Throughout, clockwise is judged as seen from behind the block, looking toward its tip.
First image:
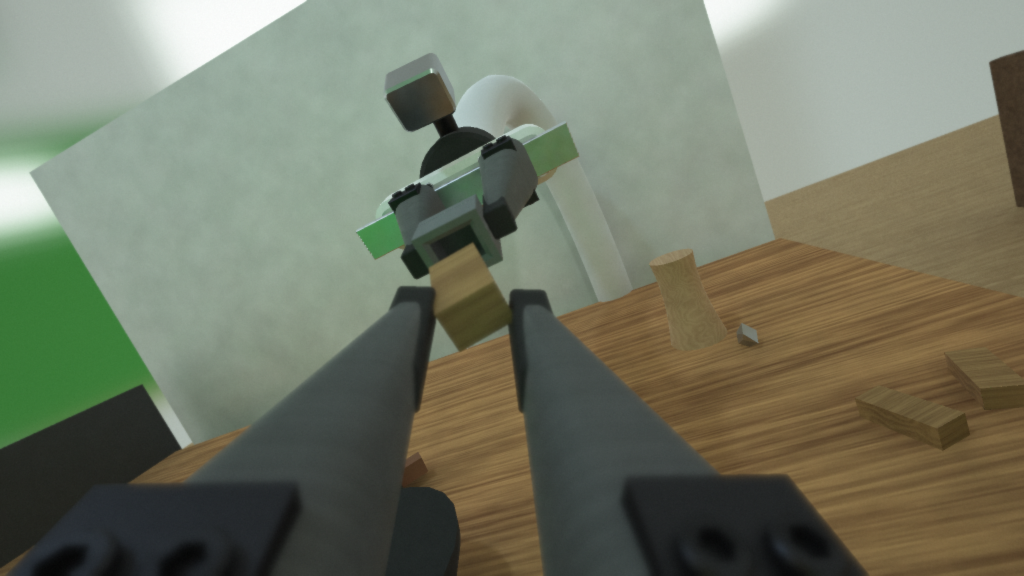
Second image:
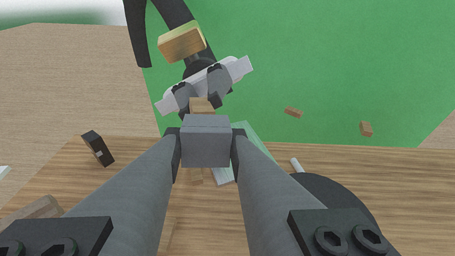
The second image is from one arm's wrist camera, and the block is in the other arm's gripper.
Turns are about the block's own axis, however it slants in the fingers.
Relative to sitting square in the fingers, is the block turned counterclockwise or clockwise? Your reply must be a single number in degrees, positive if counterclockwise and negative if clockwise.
+30.7
